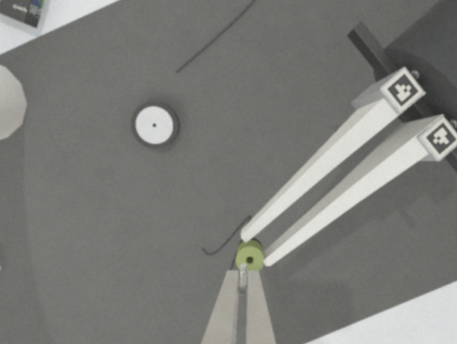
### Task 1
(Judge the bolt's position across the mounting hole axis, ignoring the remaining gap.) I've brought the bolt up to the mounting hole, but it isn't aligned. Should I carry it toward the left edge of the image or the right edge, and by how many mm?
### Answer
The right edge, 3.0 mm

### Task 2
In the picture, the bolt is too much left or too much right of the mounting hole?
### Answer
Too much left

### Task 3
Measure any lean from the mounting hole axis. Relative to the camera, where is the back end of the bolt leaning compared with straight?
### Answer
Away from the camera

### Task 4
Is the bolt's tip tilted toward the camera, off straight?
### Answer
Yes.

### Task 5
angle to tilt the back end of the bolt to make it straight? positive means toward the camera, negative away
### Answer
+9°
